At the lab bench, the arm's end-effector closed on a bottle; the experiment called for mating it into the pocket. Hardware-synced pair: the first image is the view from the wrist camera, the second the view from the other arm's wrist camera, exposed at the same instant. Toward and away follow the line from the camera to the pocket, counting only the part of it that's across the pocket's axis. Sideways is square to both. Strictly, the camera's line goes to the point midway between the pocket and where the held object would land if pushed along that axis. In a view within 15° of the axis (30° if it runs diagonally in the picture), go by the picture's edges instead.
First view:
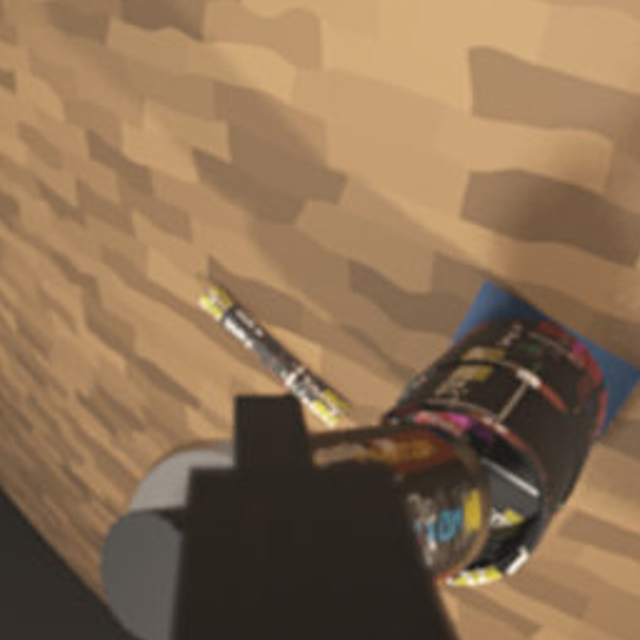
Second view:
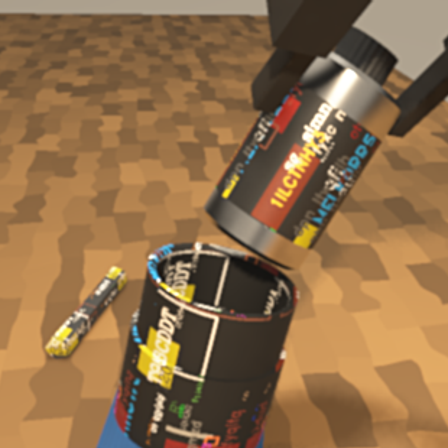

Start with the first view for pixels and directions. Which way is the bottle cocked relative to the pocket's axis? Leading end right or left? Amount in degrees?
12° right
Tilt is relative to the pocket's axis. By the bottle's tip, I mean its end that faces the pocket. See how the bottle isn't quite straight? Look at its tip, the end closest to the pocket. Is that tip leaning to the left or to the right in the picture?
Right
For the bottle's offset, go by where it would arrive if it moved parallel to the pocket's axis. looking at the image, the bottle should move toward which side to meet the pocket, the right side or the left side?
the right side
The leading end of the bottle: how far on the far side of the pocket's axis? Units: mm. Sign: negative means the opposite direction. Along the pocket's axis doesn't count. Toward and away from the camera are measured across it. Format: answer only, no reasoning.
-5.4
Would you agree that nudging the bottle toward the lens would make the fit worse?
Yes
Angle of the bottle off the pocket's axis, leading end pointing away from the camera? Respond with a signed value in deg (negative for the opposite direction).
17
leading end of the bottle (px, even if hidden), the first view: (412, 503)
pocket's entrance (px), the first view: (442, 500)
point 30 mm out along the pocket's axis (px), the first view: (386, 564)
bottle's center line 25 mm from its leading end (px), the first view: (359, 522)
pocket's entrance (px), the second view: (225, 277)
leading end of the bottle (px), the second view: (249, 241)
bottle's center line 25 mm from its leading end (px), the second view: (285, 184)
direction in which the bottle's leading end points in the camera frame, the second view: [-0.55, 0.81, 0.21]
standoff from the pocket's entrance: 14.4 mm
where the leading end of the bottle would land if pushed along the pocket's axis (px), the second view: (240, 275)
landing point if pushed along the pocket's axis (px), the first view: (437, 476)
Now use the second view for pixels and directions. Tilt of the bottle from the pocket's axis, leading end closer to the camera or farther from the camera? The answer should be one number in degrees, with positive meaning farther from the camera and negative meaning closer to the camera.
-13
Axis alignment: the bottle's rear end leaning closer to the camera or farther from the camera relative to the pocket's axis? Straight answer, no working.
farther
